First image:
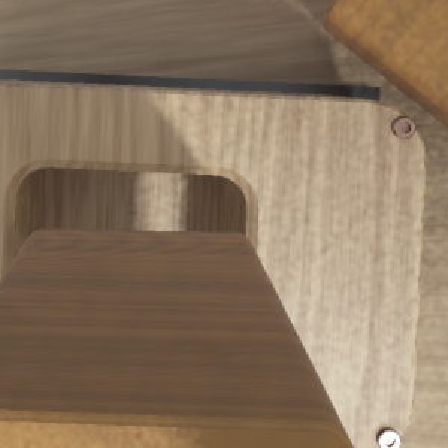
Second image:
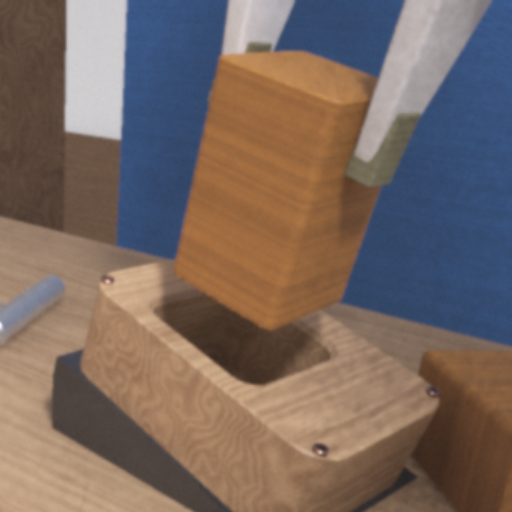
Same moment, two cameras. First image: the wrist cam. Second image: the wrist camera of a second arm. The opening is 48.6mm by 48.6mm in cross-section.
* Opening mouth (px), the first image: (127, 289)
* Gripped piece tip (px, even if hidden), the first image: (138, 341)
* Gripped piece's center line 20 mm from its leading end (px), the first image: (136, 393)
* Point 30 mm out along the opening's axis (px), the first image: (132, 343)
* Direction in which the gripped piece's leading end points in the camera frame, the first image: [0.07, -0.04, 1.00]
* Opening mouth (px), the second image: (244, 327)
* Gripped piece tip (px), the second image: (257, 287)
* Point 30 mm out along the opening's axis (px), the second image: (273, 249)
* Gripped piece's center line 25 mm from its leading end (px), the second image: (277, 215)
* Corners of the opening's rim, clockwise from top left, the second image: (146, 304), (240, 280), (340, 351), (250, 386)
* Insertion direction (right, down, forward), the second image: [-0.24, 0.80, 0.55]
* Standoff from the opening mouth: 17.9 mm
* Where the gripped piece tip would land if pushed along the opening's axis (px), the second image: (240, 332)
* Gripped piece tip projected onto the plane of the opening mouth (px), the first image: (134, 309)
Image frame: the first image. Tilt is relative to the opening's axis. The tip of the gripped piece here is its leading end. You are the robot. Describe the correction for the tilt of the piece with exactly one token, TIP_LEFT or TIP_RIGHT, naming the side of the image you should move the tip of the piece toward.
TIP_LEFT
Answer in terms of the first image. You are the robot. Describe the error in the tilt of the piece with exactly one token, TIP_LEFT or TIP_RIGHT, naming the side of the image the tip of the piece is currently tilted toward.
TIP_RIGHT
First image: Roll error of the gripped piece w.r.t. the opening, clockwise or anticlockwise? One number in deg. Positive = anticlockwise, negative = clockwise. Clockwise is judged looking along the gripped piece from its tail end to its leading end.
2.6
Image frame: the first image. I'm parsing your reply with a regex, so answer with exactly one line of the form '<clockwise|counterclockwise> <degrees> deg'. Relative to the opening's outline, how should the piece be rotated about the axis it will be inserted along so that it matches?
clockwise 2.6 deg
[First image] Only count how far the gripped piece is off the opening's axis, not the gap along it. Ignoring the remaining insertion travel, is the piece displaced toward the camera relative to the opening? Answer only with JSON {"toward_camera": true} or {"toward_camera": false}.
{"toward_camera": false}
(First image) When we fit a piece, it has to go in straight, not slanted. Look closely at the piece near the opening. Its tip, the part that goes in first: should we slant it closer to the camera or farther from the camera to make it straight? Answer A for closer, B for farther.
B
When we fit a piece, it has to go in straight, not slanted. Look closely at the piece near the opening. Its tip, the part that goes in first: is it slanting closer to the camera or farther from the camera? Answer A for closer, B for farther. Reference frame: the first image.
A
